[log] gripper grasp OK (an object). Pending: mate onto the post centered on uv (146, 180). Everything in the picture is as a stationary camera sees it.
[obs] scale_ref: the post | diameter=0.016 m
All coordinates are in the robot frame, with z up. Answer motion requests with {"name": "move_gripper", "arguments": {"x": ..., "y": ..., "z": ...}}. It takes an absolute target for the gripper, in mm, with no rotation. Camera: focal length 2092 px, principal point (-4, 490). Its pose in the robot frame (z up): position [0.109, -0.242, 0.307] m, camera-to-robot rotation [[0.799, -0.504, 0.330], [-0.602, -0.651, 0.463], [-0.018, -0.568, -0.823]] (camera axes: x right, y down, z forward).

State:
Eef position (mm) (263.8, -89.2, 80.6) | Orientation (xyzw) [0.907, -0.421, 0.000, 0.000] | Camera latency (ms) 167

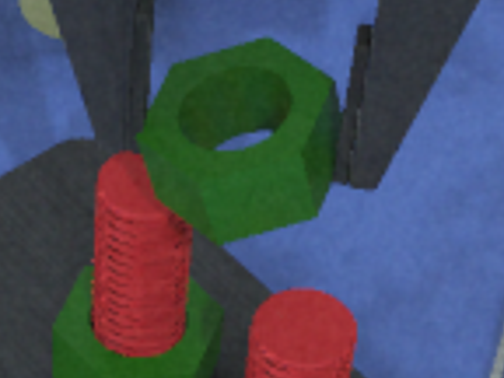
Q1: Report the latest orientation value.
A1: [0.907, -0.421, 0.000, 0.000]
